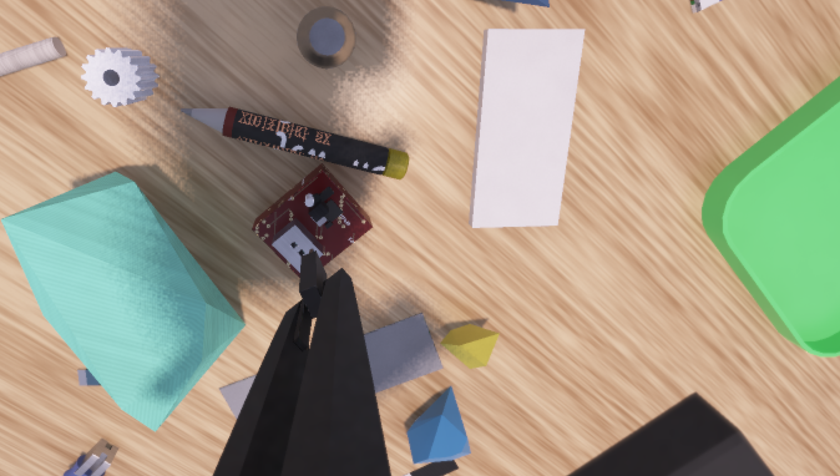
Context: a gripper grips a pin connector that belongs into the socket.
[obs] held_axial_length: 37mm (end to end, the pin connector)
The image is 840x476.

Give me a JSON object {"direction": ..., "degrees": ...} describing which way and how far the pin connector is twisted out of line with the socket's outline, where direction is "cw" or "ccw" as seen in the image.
{"direction": "cw", "degrees": 18.7}
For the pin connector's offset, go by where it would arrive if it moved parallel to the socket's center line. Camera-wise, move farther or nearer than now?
Farther
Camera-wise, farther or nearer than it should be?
Nearer
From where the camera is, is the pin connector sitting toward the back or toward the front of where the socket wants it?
front
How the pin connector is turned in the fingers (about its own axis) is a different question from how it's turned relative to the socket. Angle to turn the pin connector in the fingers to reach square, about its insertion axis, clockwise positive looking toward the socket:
-18.7°
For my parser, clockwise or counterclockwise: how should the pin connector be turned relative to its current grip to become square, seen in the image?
counterclockwise
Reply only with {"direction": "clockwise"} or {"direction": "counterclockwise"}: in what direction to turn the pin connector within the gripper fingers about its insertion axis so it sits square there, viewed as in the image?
{"direction": "counterclockwise"}
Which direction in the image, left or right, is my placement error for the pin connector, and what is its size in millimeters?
Right, 7.2 mm
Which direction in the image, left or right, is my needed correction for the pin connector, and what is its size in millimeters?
Left, 7.2 mm
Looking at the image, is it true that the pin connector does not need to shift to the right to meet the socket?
Yes
